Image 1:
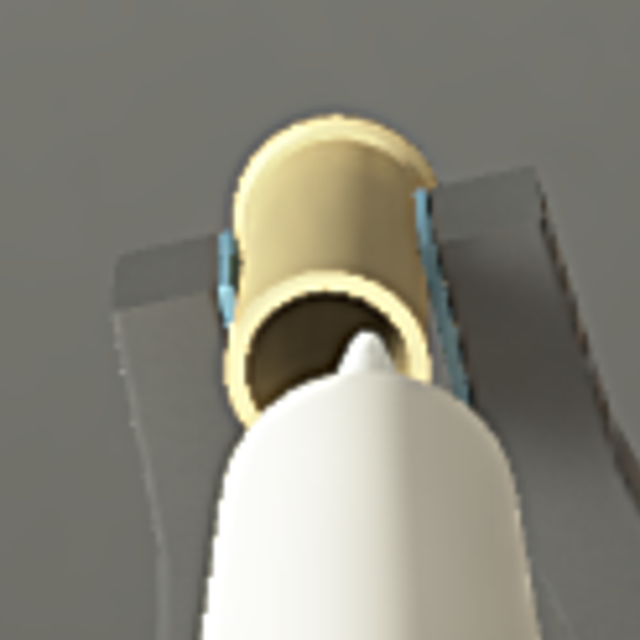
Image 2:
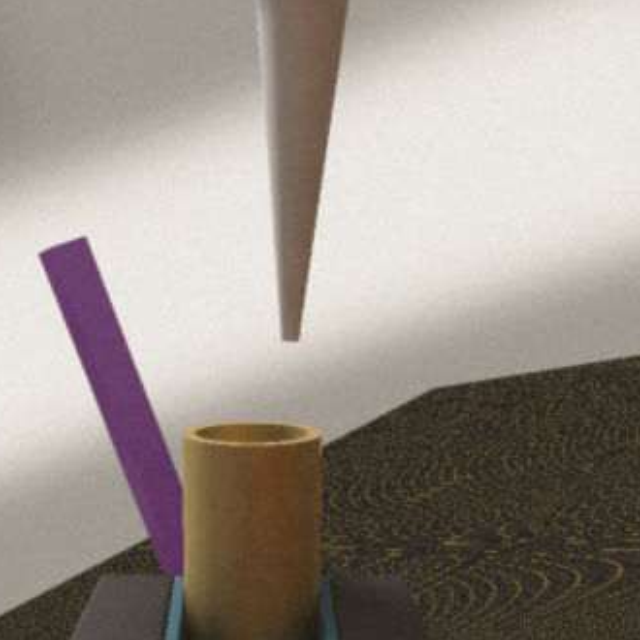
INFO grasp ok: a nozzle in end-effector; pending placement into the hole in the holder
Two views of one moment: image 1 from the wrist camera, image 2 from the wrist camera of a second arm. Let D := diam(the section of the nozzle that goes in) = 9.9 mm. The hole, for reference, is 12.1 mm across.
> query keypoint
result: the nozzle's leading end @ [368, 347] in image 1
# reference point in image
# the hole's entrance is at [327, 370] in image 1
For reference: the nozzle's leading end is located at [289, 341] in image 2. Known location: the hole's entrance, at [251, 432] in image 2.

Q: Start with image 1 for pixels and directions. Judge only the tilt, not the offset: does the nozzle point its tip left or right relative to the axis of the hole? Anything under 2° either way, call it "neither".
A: neither
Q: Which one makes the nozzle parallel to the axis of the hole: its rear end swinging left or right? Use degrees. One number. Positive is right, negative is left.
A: -1
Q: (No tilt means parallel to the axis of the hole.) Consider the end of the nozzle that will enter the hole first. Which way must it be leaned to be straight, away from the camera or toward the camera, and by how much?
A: Toward the camera, 4°
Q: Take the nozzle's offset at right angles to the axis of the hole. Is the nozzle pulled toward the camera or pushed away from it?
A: pulled
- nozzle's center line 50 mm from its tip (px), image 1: [370, 587]
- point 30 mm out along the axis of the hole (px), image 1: [314, 525]
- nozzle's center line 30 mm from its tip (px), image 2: [301, 39]
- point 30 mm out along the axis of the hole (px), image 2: [251, 129]
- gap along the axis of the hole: 9.1 mm
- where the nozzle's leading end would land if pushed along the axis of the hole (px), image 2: [289, 426]
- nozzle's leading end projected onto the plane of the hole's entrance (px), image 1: [369, 306]
